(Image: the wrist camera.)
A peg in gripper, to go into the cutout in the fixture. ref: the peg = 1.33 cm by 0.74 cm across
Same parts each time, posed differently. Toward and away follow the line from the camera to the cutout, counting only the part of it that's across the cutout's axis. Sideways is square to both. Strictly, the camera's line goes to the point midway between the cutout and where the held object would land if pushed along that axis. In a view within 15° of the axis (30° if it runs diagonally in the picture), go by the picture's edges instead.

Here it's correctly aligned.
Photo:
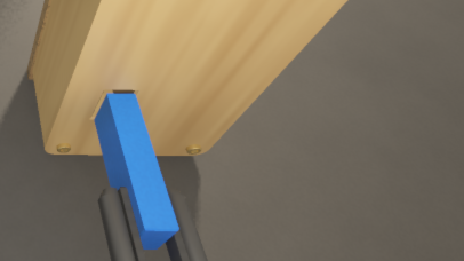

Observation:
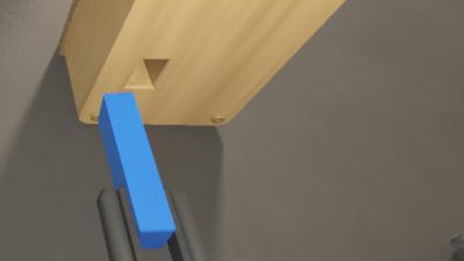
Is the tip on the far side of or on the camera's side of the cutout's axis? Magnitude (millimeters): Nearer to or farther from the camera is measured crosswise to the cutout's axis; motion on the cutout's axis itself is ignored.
8.7 mm to the camera's side

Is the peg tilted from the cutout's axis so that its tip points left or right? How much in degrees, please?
0.0°

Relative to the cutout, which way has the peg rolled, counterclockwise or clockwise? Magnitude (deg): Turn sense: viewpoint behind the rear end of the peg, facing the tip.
9.1° counterclockwise

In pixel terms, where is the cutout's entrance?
(148, 74)

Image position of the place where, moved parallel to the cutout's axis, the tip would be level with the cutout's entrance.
(103, 68)

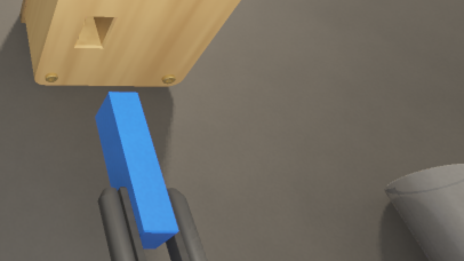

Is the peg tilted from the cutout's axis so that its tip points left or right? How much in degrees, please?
0.6° right

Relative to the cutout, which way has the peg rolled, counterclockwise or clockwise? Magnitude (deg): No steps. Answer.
0.1° counterclockwise

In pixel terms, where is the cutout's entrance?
(94, 33)

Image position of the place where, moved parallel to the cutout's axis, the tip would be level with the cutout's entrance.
(95, 33)
